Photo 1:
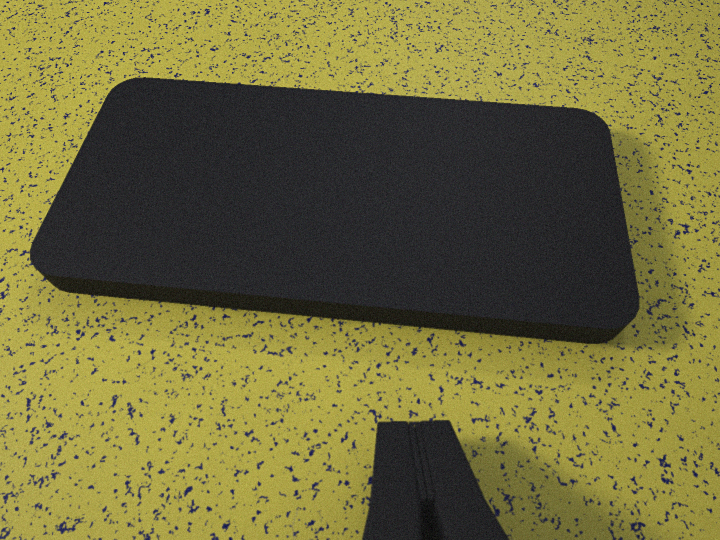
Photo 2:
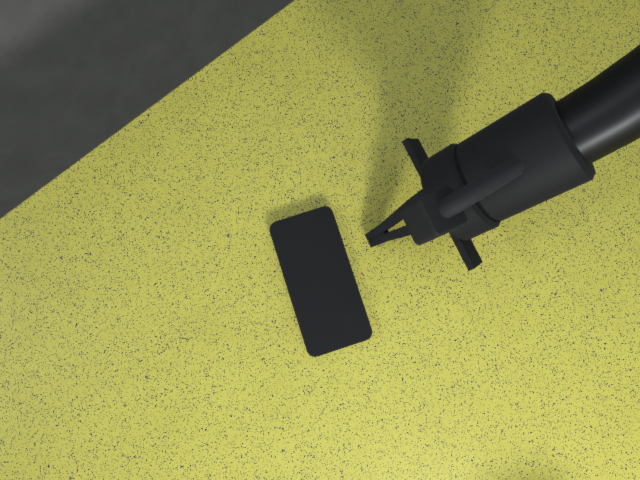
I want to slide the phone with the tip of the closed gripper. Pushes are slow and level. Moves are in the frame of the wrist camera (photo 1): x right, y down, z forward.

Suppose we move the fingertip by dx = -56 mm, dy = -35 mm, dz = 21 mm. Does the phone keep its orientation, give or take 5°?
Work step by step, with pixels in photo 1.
The push goes from (413, 443) to (159, 263).
In photo 1, it goes mostly left.
The center of mass is at (340, 193).
The push's line passes below the center of mass.
Pushing left, below the center of mass, turns it clockwise.
Answer: No.
